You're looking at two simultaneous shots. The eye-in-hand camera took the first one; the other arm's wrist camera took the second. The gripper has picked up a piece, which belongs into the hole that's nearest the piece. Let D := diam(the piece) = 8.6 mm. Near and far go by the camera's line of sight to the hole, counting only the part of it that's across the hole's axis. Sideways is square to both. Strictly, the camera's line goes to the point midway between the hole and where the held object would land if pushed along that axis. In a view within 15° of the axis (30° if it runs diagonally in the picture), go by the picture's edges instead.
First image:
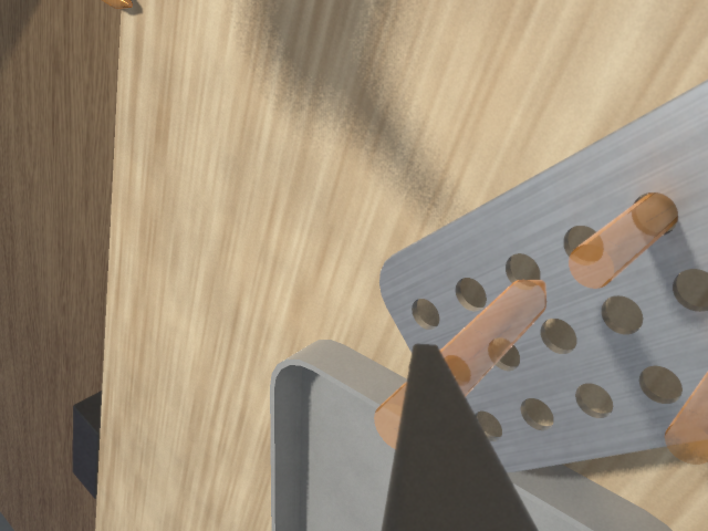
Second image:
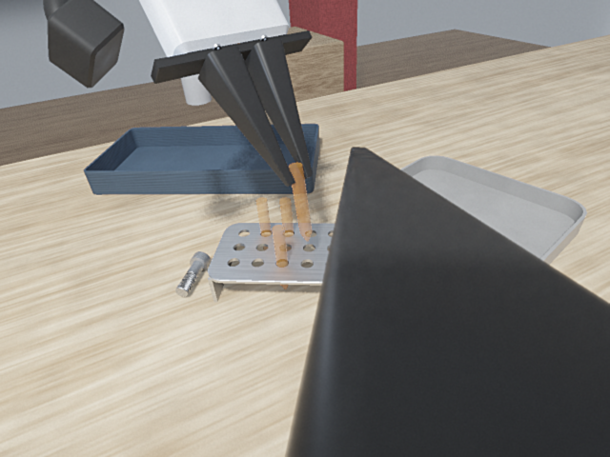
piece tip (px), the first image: (541, 284)
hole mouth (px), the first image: (583, 245)
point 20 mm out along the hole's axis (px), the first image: (542, 276)
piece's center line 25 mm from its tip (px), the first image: (490, 335)
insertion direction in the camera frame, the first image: [0.64, -0.35, 0.68]
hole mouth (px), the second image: (307, 263)
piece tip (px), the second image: (307, 240)
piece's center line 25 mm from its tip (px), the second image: (302, 210)
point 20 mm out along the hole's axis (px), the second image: (305, 242)
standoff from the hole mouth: 20.3 mm
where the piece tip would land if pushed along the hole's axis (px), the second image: (308, 262)
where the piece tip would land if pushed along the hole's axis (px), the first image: (582, 252)
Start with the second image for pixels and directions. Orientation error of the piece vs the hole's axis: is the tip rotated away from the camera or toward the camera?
toward
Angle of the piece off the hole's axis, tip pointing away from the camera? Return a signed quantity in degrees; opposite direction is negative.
-4
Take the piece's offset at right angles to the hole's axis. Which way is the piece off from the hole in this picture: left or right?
right
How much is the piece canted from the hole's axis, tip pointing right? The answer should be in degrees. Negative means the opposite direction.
4
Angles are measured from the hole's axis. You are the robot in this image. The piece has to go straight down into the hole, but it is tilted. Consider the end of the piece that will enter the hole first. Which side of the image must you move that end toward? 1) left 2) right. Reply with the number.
1
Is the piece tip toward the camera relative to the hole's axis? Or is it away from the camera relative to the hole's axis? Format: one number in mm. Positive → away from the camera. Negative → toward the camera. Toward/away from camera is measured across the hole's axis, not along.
1.3
